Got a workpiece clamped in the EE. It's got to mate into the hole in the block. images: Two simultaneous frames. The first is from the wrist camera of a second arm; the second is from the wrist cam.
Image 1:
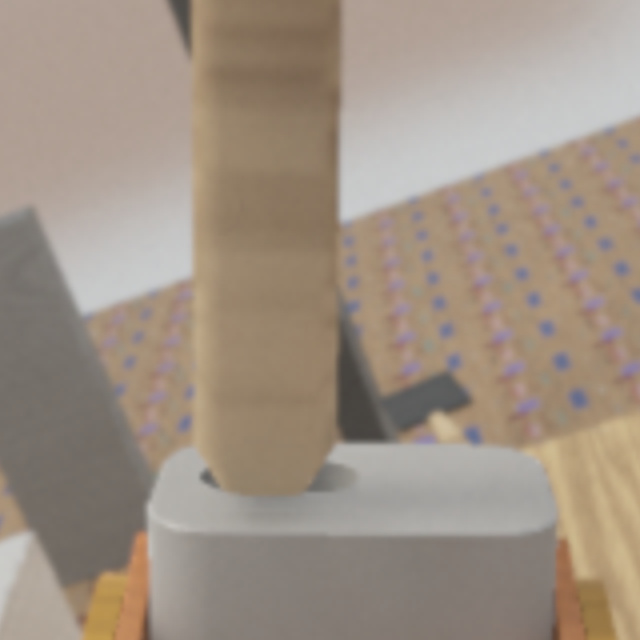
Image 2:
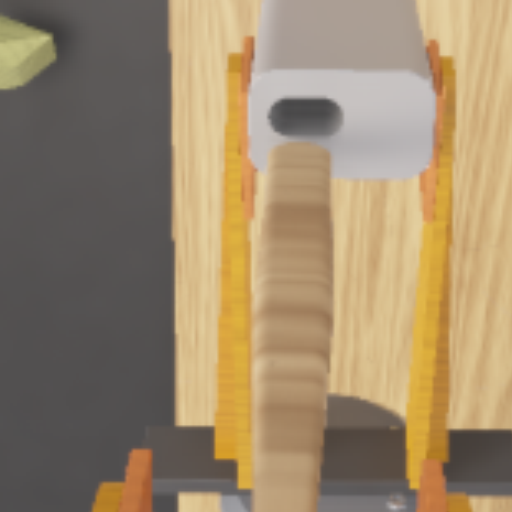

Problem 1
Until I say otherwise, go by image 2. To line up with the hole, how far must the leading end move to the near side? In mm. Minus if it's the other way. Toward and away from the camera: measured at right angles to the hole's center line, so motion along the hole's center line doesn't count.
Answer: 6.3
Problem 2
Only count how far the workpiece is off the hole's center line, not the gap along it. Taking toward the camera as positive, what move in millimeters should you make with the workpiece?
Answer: 6.3 mm
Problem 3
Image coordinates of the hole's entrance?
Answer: x=306, y=117
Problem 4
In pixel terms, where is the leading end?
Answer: x=300, y=150
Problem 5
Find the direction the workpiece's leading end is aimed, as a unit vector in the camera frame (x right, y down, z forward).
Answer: [-0.02, -0.45, 0.89]
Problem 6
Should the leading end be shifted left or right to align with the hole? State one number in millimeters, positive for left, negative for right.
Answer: -0.9
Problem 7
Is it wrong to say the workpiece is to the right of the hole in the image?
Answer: Yes
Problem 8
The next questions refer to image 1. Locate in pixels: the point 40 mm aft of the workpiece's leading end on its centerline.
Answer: x=267, y=16
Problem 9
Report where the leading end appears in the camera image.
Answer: x=264, y=488
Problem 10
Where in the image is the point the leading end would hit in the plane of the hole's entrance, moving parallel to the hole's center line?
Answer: x=264, y=501
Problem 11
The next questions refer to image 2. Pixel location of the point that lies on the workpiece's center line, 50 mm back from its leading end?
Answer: x=294, y=280
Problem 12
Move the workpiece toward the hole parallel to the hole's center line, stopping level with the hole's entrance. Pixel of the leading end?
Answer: x=300, y=148
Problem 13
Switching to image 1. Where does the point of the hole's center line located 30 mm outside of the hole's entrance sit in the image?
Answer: x=283, y=144
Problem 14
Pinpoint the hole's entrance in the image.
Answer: x=280, y=476
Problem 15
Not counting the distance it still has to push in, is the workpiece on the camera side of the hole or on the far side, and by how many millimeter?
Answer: On the camera side, 6.2 mm.
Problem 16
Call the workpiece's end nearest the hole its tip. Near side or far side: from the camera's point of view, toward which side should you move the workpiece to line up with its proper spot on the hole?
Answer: Far side
